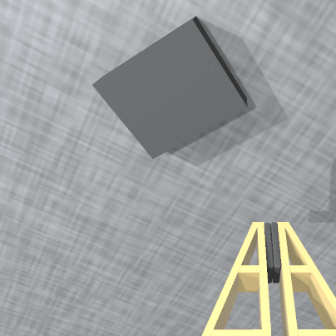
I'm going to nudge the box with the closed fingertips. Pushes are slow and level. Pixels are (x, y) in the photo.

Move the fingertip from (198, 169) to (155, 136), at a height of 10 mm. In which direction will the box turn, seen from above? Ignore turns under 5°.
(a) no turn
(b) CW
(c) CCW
b
